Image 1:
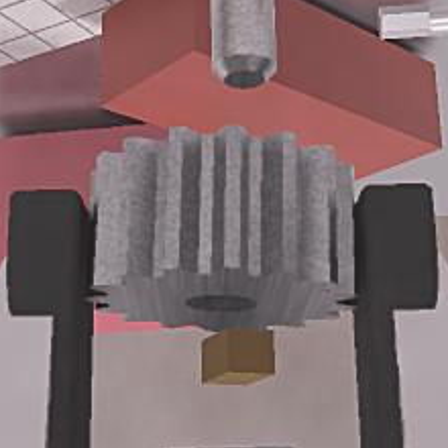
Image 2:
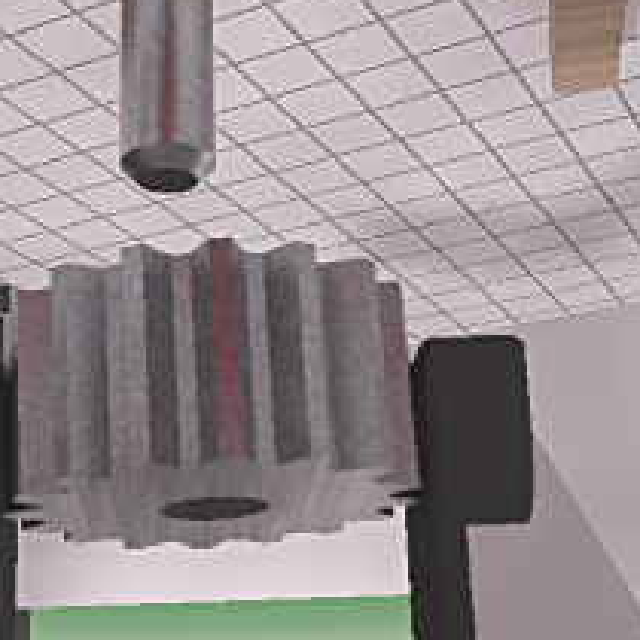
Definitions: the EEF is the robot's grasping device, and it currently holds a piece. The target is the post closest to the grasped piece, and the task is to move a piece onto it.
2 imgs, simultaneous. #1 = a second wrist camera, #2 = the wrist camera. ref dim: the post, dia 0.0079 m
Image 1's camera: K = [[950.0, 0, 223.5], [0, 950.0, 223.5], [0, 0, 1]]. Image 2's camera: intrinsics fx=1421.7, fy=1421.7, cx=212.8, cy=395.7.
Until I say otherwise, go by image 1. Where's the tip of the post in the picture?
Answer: (244, 79)
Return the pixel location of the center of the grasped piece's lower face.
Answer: (223, 178)
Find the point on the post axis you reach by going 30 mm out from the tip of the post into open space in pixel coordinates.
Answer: (251, 323)
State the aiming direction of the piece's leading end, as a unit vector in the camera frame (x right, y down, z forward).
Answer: [0.02, -0.95, 0.31]
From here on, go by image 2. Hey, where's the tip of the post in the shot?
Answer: (168, 181)
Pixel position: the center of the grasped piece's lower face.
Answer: (204, 316)
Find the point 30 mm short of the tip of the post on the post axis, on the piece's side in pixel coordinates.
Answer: (171, 547)
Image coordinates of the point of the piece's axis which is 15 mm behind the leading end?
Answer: (214, 506)
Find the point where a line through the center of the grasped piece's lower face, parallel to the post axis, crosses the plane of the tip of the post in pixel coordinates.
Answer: (202, 173)
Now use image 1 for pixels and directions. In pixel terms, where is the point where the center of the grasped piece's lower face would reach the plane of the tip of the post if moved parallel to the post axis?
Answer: (221, 85)
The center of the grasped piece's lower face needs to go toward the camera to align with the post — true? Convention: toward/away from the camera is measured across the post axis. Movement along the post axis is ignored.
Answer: Yes
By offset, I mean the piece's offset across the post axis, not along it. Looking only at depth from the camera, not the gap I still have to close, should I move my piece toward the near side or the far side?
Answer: Toward the near side.
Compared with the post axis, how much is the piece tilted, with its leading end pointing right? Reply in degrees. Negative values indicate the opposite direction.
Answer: 2
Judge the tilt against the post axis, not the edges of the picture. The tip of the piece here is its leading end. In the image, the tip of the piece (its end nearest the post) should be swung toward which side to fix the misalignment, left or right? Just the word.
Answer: left
